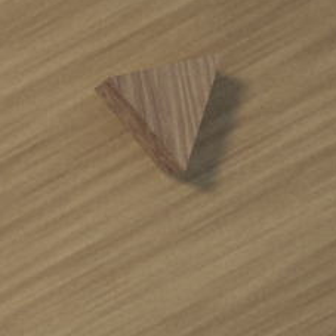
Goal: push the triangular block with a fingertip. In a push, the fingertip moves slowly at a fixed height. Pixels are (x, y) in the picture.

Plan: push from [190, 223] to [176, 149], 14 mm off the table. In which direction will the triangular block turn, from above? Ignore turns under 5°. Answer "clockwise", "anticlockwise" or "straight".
straight

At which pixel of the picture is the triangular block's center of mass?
[162, 105]

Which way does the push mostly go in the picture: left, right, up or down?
up
